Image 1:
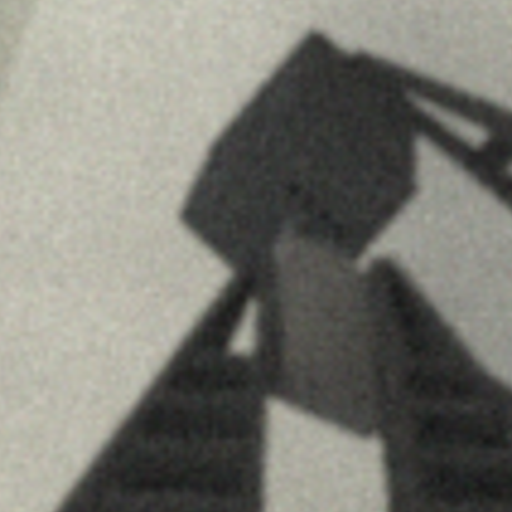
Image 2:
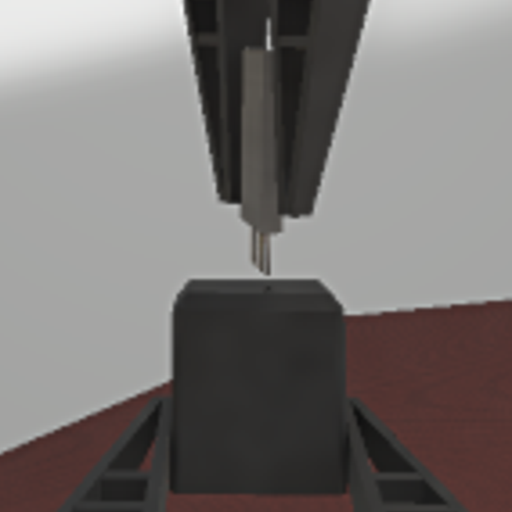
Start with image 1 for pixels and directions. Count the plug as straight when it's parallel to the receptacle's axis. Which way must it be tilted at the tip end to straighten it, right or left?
right

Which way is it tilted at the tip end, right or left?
left

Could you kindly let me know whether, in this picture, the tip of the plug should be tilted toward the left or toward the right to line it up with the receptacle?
The tip should be tilted toward the right.

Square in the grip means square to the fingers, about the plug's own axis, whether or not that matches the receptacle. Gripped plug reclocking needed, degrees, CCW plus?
+24°

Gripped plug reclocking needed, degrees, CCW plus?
+24°

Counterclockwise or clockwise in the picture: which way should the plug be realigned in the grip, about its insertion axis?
counterclockwise

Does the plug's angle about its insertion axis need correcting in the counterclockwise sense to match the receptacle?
No.

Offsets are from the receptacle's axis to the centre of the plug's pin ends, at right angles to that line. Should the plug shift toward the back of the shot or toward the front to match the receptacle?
Toward the front

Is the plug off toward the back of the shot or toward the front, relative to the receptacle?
Toward the back

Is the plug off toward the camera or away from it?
away

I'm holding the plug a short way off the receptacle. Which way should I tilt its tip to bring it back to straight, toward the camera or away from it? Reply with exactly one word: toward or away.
away

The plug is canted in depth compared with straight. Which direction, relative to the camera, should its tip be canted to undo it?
Away from the camera
